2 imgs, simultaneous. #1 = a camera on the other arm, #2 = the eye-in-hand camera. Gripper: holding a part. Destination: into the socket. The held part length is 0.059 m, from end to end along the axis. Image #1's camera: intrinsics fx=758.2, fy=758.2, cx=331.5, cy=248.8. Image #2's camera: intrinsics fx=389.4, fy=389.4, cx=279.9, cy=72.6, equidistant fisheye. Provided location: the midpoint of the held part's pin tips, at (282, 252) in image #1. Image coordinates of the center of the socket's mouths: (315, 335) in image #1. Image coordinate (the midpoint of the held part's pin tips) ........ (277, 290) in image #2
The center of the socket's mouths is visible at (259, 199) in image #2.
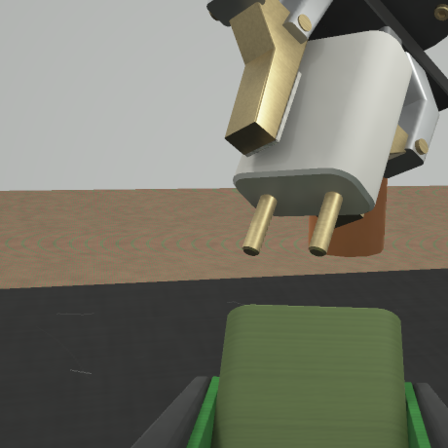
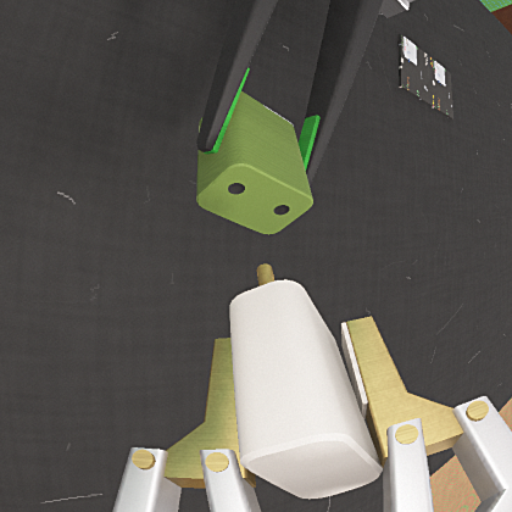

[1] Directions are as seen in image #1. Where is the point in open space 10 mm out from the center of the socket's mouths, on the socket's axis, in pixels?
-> (316, 296)
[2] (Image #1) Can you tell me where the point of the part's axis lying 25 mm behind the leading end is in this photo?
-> (311, 165)
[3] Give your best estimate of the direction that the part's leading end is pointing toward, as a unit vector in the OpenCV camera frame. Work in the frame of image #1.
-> [-0.26, 0.87, -0.43]
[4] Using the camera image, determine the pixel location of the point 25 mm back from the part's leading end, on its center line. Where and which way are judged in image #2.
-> (291, 352)
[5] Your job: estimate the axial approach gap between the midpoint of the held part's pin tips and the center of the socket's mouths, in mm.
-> 28 mm
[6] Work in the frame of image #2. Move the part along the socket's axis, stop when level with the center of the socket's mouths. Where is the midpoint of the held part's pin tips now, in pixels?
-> (266, 218)
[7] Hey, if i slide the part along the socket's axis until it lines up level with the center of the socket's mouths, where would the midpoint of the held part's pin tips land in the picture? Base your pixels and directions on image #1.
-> (275, 351)
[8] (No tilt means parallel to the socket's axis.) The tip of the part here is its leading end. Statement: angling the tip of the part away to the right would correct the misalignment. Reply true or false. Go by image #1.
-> true
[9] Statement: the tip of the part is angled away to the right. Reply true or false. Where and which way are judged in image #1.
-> false
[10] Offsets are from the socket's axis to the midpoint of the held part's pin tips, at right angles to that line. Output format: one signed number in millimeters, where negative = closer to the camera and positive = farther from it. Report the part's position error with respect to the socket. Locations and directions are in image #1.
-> 6
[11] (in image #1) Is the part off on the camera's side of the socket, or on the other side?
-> the other side
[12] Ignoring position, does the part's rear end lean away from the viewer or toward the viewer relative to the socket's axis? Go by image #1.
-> Toward
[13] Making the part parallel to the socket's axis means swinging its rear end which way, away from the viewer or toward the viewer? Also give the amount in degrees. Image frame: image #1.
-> Away, 17°
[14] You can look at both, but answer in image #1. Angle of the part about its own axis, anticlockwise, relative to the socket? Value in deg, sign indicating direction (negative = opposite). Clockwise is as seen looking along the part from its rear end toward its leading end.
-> -27
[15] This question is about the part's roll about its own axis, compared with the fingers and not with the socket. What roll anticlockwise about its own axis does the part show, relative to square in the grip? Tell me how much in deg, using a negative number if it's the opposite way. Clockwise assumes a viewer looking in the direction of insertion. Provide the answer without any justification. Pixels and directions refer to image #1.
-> 16
